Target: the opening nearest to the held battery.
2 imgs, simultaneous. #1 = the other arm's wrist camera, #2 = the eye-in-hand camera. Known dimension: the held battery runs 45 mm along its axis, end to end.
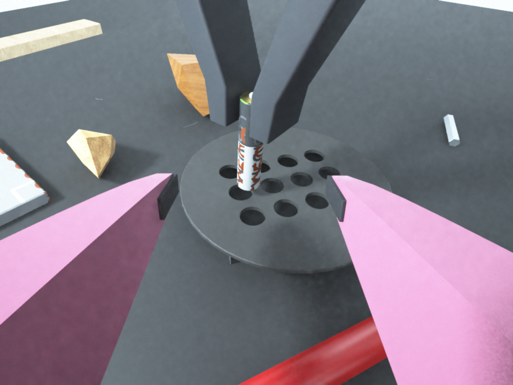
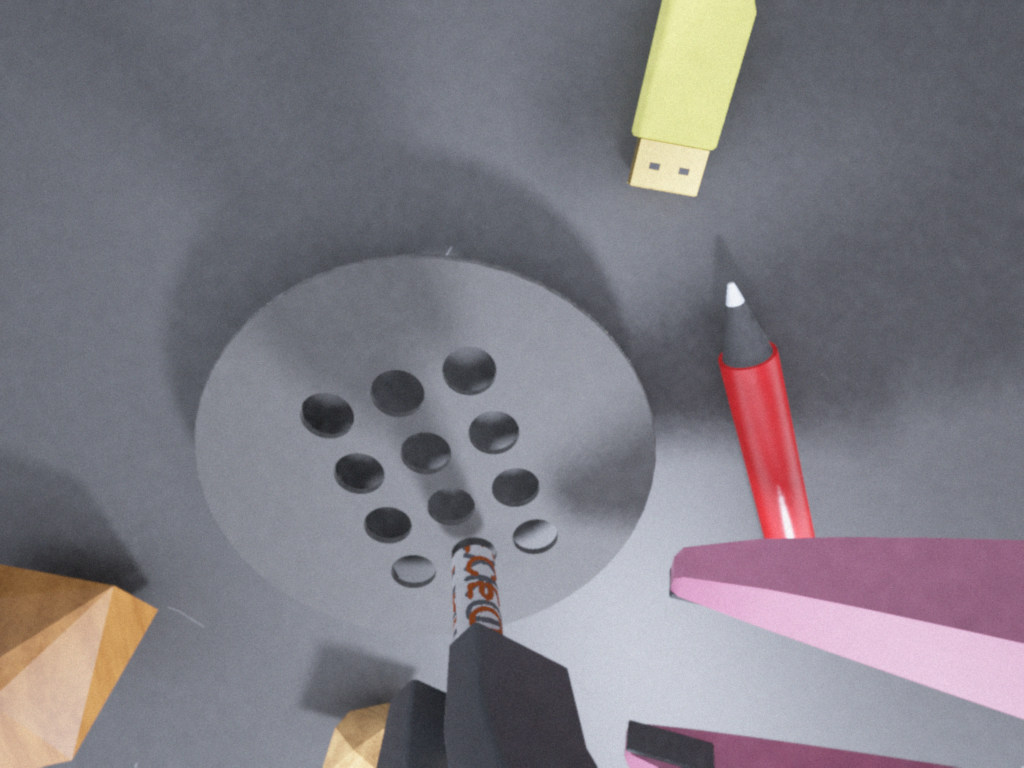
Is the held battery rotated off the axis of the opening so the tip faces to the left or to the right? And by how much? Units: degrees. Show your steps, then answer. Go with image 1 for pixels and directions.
Tip at x=248, y=183
20 mm back along its center line: x=250, y=149
If it were straight, that would be at x=250, y=147
The difference has a component of 0.6 px to the right
At about 2.35 px/mm, that's 0.6 / 2.35 = 0.3 mm
Its tail end leans asin(0.3 / 20) = 1° that way, so its tip points to the left
Answer: Left, 1°
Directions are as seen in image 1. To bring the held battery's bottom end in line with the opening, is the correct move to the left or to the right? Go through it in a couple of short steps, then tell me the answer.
Tip at x=248, y=183, opening at x=240, y=192
Gap along the axis ≈ 5.6 mm
Pushed straight in, it lands at x=247, y=192
Its miss has a component of 7.2 px to the right
Scale that way ≈ 2.08 px/mm
Offset = 7.2 / 2.08 = 3.5 mm
Answer: Left
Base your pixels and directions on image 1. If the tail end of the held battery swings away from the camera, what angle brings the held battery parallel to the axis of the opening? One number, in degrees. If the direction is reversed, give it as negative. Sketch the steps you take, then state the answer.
Tip at x=248, y=183
20 mm back along its center line: x=250, y=149
If it were straight, that would be at x=250, y=147
The difference has a component of 1.5 px nearer to the camera
At about 1.34 px/mm, that's 1.5 / 1.34 = 1.1 mm
Its tail end leans asin(1.1 / 20) = 3° that way, so its tip points further from the camera
Answer: +3
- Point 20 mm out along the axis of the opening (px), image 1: x=241, y=158
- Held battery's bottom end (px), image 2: x=473, y=560
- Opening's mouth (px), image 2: x=473, y=554
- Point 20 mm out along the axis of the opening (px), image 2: x=473, y=619
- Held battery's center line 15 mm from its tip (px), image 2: x=476, y=609
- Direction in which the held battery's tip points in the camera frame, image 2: [-0.12, -0.44, 0.89]
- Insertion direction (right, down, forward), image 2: [-0.07, -0.45, 0.89]
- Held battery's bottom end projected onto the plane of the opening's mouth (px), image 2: x=473, y=544
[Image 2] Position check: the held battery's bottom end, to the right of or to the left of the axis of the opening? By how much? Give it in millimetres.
Left, 0.2 mm
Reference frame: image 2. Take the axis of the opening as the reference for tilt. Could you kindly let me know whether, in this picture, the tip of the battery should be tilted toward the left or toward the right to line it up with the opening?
The tip should be tilted toward the right.
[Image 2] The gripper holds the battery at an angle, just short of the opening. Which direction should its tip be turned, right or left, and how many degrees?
Right, 3 degrees
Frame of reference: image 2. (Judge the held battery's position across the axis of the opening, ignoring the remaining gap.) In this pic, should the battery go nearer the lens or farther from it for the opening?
Farther
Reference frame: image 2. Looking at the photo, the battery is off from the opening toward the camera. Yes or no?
Yes
